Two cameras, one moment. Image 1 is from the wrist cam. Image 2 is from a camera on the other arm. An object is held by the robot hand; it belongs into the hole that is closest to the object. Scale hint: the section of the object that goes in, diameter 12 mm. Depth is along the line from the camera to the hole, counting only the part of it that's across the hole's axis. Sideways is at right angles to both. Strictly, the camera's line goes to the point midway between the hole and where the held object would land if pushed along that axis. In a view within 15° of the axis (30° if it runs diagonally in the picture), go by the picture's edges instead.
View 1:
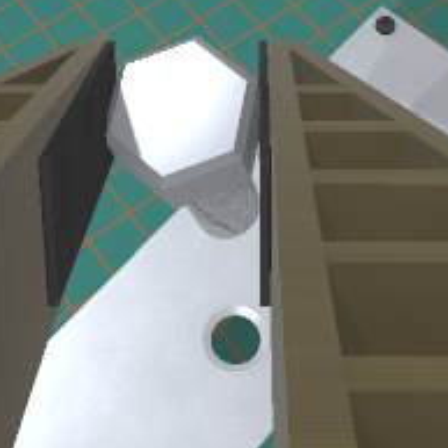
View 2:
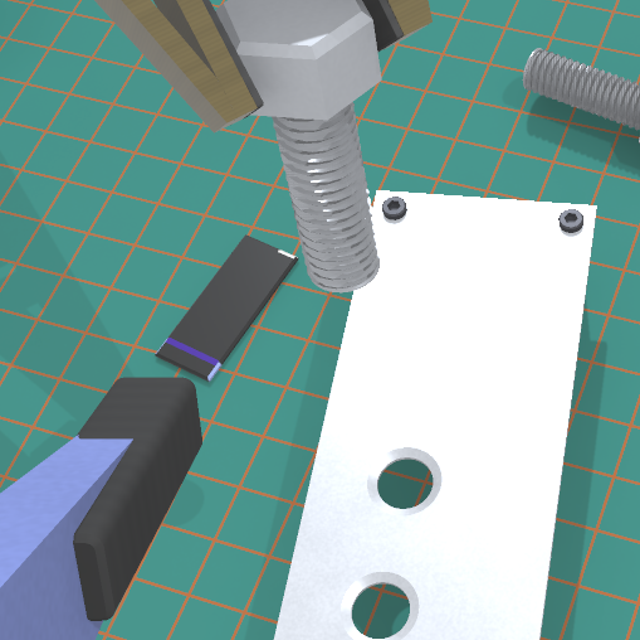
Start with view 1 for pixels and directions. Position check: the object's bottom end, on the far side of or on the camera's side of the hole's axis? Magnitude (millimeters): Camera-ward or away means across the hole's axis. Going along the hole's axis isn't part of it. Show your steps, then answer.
View 1: bottom at [227, 206], hole at [235, 338]
View 2: bottom at [344, 268], hole at [404, 481]
Let g be the gap along the axis, d the offset away from view 1's camera, and s the offset to the right in view 1
s ≈ -2.6 mm
In view 1 it looks 22.0 mm out along the axis: 0.28 g + 0.96 d + 0.02 s = 22.0
In view 2 it looks 35.5 mm out along the axis: 0.44 g - 0.88 d - 0.18 s = 35.5
Solving: g = 79.3 mm, d = -0.2 mm
Answer: 0.2 mm to the camera's side

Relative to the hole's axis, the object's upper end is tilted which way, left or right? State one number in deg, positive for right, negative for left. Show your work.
Bottom at [227, 206]
30 mm back along its center line: [200, 151]
If it were straight, that would be at [228, 123]
The difference has a component of 27.0 px left
At about 6.83 px/mm, that's 27.0 / 6.83 = 4.0 mm
Its upper end leans asin(4.0 / 30) = 8° that way, so its bottom points right
Answer: -8

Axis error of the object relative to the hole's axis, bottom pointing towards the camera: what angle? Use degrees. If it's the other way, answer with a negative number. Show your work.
Bottom at [227, 206]
30 mm back along its center line: [200, 151]
If it were straight, that would be at [228, 123]
The difference has a component of 27.4 px towards the camera
At about 6.05 px/mm, that's 27.4 / 6.05 = 4.5 mm
Its upper end leans asin(4.5 / 30) = 9° that way, so its bottom points away from the camera
Answer: -9

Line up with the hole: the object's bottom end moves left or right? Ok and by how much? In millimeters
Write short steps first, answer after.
Bottom at [227, 206], hole at [235, 338]
Gap along the axis ≈ 78.7 mm
Pushed straight in, it lands at [224, 338]
Its miss has a component of 10.8 px left
Scale that way ≈ 4.12 px/mm
Offset = 10.8 / 4.12 = 2.6 mm
Answer: 2.6 mm right
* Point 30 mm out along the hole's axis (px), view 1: [237, 297]
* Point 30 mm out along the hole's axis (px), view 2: [381, 416]
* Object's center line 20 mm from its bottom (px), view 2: [325, 172]
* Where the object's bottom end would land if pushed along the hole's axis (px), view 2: [414, 474]
